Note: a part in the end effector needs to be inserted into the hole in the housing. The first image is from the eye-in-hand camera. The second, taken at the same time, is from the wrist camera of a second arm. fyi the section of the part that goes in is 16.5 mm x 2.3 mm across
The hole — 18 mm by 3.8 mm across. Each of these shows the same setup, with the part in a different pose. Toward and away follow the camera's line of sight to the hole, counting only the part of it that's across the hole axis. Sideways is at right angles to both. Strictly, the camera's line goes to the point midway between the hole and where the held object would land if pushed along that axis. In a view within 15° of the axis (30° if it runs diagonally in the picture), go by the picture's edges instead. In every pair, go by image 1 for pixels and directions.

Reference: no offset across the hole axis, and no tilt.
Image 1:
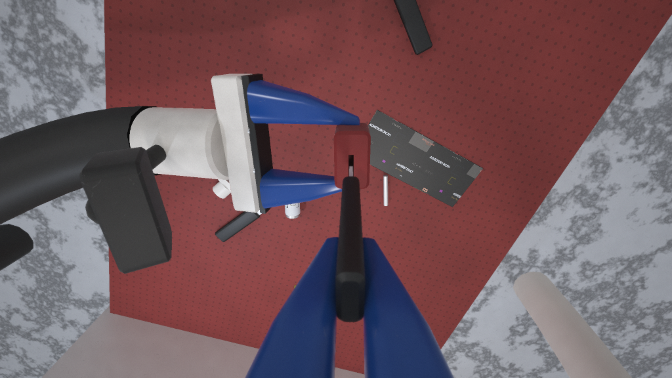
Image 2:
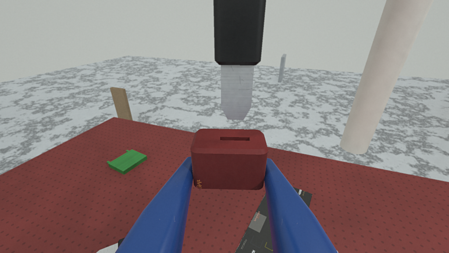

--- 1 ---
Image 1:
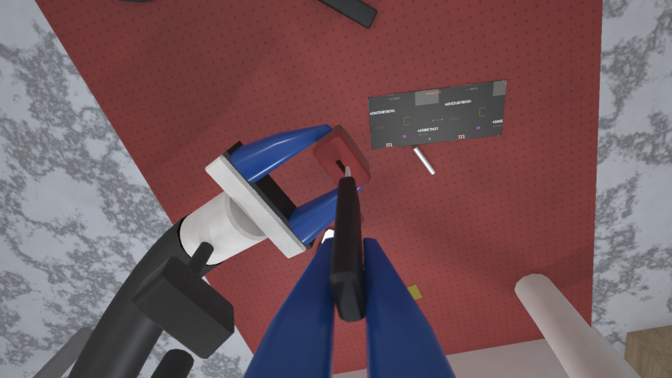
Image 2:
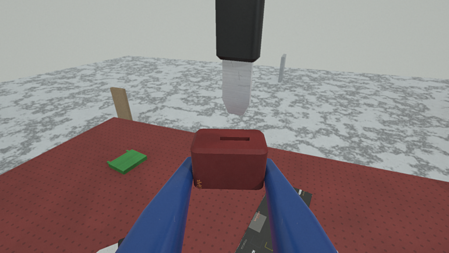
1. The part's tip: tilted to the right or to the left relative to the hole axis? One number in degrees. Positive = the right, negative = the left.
0
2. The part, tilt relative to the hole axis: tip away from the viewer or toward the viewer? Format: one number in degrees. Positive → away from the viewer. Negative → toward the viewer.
0
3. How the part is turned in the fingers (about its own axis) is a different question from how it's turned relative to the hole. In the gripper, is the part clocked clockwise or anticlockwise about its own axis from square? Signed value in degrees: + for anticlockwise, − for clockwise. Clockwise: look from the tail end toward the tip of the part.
11
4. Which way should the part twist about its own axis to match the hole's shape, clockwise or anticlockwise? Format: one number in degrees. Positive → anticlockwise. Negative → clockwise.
24
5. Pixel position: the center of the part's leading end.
(349, 173)
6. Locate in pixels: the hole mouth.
(344, 169)
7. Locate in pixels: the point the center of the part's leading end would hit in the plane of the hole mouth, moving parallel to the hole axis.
(349, 166)
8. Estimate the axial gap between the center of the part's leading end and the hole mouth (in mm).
14 mm

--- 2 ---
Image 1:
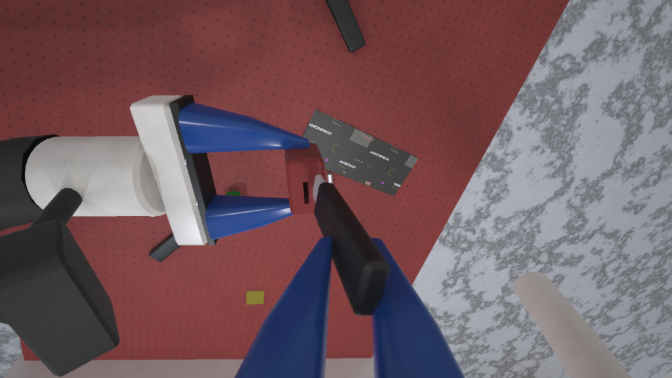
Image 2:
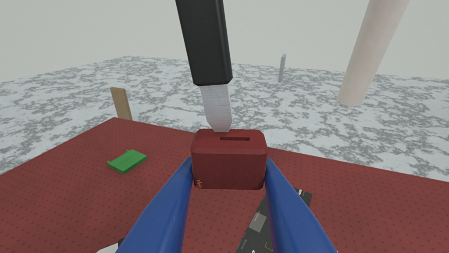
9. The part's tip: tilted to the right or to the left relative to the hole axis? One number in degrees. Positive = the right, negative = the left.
-4
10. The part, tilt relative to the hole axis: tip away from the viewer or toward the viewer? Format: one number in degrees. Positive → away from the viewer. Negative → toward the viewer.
8
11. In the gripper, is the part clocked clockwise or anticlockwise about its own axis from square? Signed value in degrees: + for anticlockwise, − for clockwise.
-13
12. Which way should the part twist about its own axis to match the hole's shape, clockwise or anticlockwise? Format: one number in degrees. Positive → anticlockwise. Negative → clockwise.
14
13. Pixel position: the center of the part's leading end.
(315, 182)
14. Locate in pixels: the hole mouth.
(306, 193)
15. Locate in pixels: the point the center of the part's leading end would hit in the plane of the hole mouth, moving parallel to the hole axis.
(314, 182)
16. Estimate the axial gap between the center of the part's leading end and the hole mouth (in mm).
1 mm

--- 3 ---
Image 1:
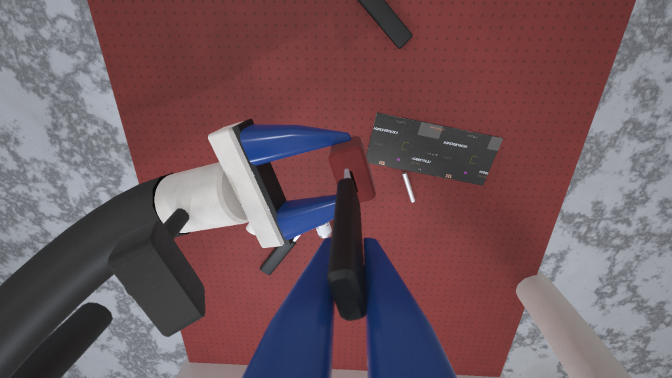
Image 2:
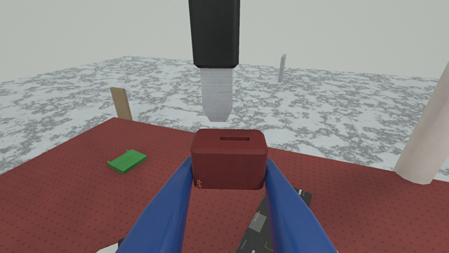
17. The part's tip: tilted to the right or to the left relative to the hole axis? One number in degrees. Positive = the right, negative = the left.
0
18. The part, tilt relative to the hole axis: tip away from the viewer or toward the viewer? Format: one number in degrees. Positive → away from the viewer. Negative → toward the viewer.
1
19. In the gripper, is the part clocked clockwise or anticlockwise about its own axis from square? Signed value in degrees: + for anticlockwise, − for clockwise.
15
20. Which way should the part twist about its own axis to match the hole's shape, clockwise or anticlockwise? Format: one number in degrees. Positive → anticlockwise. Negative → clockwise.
2
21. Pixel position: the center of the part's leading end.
(349, 175)
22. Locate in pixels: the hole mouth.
(352, 182)
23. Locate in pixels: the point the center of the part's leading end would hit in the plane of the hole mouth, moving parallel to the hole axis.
(349, 170)
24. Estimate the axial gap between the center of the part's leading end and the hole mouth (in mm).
11 mm

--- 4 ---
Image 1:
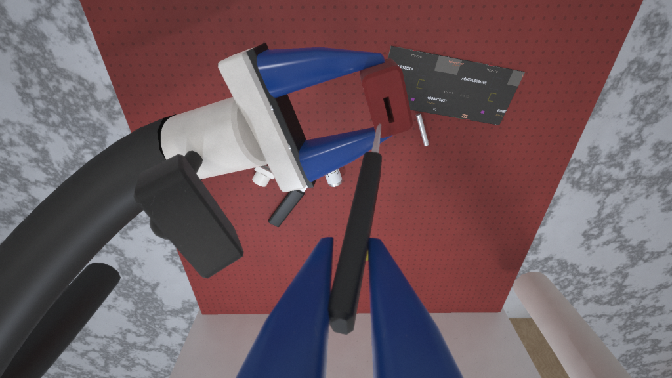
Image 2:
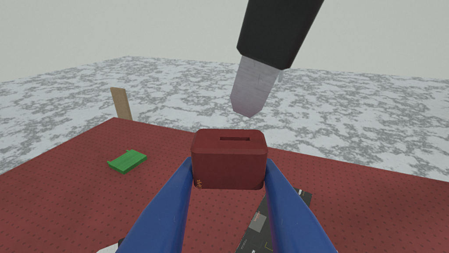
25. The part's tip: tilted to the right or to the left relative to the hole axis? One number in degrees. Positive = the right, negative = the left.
19
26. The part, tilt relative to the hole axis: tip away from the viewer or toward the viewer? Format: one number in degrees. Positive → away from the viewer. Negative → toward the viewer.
-11
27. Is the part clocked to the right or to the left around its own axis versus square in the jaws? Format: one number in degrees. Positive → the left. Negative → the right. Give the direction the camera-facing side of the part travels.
1
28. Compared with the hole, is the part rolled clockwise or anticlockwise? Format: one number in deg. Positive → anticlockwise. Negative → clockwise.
-17
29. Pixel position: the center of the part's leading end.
(379, 129)
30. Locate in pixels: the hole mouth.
(389, 110)
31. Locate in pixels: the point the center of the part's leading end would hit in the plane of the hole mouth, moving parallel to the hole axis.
(376, 118)
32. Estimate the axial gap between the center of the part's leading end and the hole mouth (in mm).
21 mm
